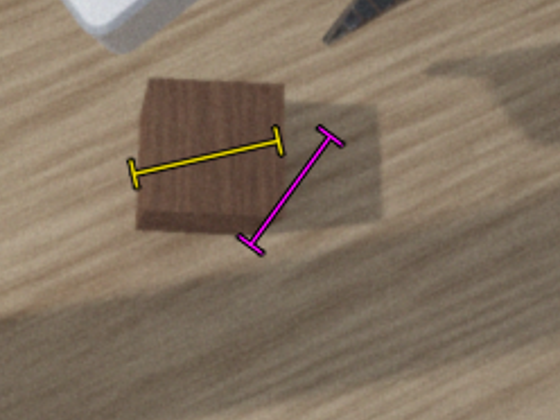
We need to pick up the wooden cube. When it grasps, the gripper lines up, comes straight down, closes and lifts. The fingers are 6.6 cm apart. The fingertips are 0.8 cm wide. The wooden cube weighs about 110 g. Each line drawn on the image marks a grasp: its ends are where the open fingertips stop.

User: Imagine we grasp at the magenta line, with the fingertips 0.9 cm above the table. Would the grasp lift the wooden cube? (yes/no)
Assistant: no
